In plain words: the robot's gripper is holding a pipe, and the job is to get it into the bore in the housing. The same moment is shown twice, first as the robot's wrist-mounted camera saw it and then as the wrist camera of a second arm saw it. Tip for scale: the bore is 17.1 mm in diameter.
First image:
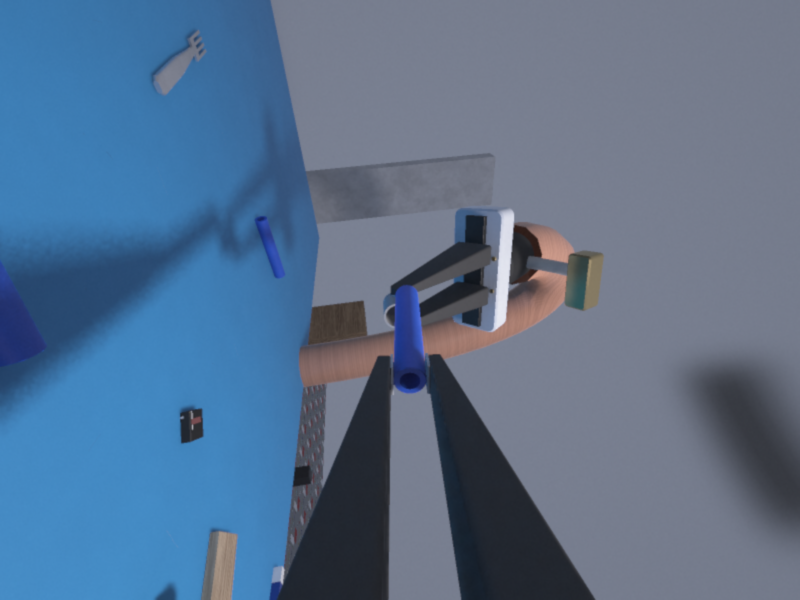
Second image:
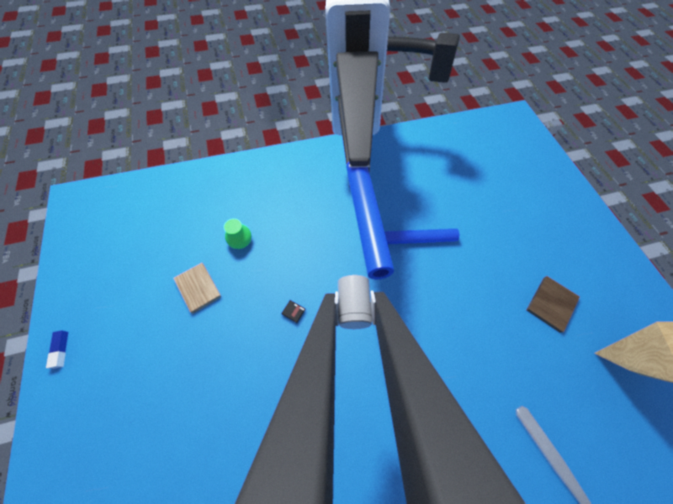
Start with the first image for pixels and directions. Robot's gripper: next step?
Tilt the pipe's rear end 5 degrees right and 5 degrees toward the camera, pivoting on its tip. Move the pipe 10.2 mm left and 15.3 mm away from the camera. Then push it straight in.
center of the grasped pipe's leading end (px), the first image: (406, 295)
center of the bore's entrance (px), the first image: (397, 316)
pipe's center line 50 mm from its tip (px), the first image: (408, 330)
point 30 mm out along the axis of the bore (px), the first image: (400, 333)
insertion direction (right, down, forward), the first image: [-0.07, -0.34, 0.94]
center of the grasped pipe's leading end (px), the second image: (380, 273)
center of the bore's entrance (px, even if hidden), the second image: (353, 281)
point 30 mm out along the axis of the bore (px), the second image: (351, 240)
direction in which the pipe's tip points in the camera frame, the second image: [0.12, 0.84, -0.54]
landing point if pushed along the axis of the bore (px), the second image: (381, 276)
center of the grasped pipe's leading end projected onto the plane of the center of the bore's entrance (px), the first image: (406, 294)
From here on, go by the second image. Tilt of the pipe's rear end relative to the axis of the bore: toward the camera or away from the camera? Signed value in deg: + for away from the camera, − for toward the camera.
4
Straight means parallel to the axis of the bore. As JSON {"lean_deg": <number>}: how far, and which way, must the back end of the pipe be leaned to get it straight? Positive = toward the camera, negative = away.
{"lean_deg": 4}
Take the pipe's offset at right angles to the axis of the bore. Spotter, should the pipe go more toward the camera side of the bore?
No
